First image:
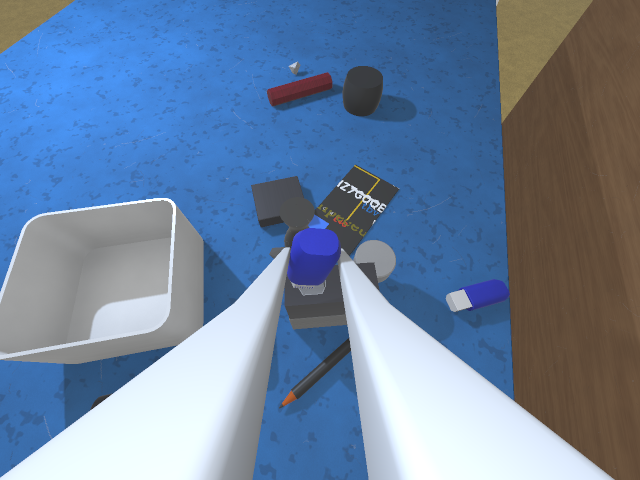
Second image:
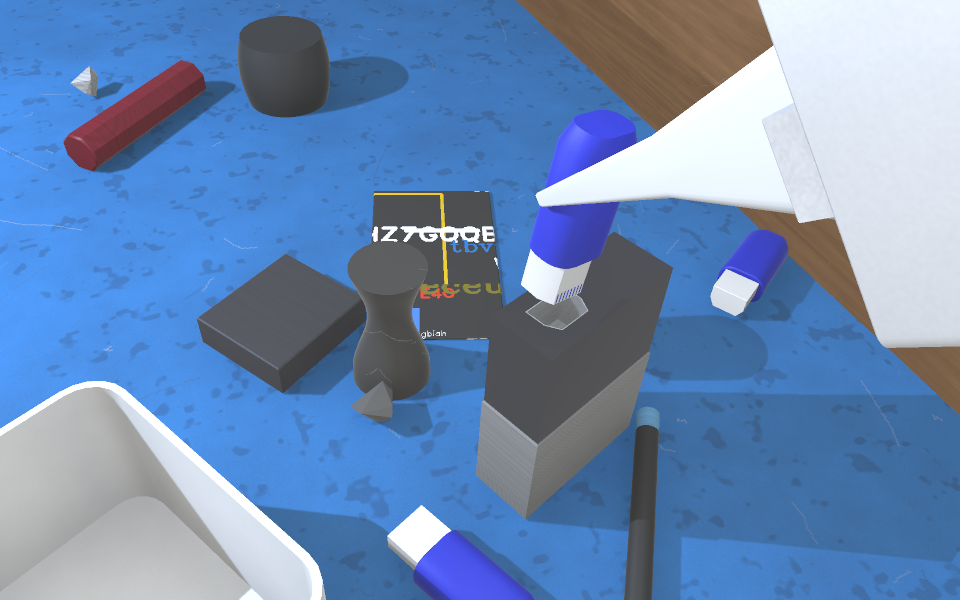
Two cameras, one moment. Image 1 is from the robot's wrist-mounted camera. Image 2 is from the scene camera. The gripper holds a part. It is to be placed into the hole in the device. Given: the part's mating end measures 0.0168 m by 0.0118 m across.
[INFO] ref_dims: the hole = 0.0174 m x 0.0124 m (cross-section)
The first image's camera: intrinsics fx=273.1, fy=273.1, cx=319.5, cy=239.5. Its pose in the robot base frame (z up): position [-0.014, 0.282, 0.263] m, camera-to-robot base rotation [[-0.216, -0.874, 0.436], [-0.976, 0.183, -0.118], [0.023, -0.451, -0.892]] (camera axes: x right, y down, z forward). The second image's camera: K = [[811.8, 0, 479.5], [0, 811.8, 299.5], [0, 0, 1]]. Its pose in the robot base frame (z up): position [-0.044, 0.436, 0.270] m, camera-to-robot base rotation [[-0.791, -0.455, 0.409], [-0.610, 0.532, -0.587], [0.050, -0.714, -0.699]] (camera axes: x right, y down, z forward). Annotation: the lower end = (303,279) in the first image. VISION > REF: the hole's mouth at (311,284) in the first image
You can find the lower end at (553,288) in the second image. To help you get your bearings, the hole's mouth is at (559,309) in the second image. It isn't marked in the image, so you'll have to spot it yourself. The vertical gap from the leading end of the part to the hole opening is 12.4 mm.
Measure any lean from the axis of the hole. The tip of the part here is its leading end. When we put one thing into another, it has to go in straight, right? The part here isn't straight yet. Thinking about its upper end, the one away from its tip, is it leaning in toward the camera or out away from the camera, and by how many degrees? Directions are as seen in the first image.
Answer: In toward the camera, 2 degrees.
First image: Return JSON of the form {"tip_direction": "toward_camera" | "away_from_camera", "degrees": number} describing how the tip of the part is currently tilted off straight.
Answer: {"tip_direction": "away_from_camera", "degrees": 2}
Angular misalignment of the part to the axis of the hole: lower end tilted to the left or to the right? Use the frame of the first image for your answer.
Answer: left
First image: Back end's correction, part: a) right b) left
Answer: b
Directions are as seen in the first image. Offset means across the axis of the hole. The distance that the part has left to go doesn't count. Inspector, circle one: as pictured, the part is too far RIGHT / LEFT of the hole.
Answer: Left
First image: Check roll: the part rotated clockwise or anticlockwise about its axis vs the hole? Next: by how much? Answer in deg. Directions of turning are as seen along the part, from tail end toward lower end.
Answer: clockwise, 5 deg
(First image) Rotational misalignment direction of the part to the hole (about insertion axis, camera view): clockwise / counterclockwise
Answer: clockwise
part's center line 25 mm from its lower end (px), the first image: (309,265)
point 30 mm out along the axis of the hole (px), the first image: (311,268)
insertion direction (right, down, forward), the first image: [-0.02, 0.45, 0.89]
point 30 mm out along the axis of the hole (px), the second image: (572,236)
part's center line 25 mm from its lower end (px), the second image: (574,220)
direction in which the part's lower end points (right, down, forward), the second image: [-0.18, 0.75, 0.63]
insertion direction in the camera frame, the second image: [-0.05, 0.71, 0.70]
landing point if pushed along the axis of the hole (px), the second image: (548,316)
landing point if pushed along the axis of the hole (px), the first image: (304,285)
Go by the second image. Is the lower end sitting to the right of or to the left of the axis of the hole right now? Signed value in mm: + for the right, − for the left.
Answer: -3.0
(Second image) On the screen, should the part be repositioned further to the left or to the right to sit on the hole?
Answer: It should be repositioned further to the right.
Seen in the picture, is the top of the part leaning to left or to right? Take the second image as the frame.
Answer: right
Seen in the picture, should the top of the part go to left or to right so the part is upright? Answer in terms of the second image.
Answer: left
